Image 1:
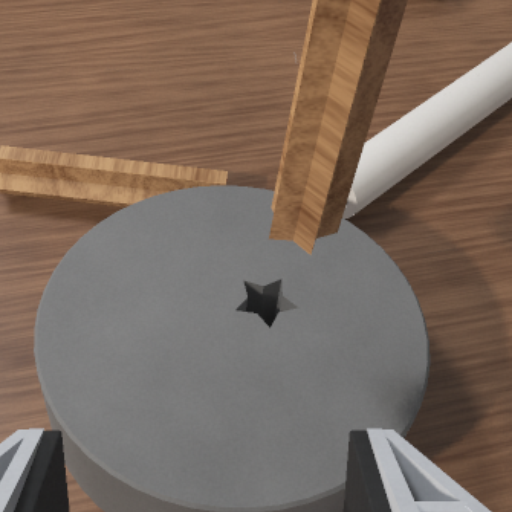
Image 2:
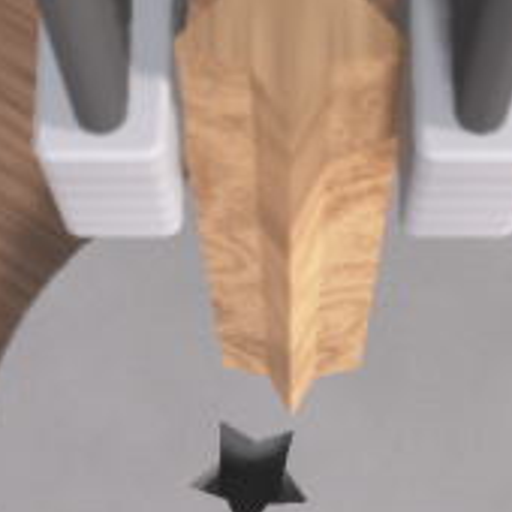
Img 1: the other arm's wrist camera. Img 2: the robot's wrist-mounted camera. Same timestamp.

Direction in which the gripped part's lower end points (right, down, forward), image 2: [0.00, 0.29, 0.96]
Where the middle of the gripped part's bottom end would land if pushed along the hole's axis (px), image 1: (280, 325)
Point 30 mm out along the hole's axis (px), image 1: (278, 227)
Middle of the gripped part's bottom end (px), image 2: (290, 346)

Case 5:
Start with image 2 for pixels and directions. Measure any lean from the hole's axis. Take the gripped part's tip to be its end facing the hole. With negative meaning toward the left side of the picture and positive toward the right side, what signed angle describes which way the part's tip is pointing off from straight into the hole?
+3°

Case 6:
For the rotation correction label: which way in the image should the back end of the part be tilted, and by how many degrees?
Right, 3°

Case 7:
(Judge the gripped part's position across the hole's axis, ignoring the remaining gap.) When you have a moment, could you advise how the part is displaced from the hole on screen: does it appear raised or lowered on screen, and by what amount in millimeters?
Raised, 8.4 mm

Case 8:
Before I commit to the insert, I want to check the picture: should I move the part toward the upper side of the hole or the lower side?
Move it toward the lower side in the picture.
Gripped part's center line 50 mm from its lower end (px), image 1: (348, 32)
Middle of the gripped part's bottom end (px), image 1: (300, 227)
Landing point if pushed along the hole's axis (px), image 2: (276, 419)
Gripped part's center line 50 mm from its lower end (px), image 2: (290, 184)

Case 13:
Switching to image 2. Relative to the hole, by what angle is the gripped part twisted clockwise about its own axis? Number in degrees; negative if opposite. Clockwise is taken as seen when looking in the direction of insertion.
-7

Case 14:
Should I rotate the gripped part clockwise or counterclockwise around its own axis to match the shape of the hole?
Clockwise
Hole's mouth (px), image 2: (250, 474)
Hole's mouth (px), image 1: (265, 300)
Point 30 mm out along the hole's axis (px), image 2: (257, 429)

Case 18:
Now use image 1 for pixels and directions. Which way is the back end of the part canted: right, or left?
It's canted right.

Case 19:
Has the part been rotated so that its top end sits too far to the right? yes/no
yes
